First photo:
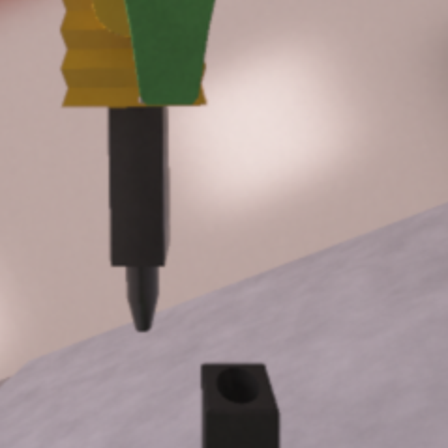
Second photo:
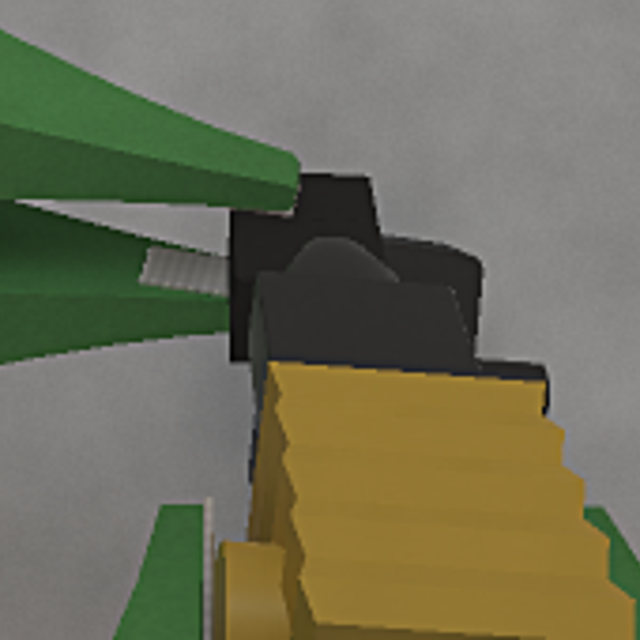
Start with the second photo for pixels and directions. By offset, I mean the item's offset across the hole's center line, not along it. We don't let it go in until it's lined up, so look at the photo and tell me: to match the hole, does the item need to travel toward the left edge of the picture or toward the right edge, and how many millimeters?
Toward the left edge, 3.4 mm
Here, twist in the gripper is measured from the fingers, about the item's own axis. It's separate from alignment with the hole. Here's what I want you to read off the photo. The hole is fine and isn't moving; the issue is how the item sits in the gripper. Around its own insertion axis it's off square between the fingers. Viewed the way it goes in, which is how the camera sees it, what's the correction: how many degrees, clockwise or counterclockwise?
7 degrees counterclockwise
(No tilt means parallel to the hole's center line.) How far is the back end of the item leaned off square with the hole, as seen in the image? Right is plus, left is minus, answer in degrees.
3°
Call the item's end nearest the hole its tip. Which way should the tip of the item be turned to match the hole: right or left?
Right
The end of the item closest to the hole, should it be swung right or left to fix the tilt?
It should be swung right.
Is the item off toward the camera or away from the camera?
toward the camera
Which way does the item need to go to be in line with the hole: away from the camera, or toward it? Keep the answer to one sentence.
It needs to go away from the camera.
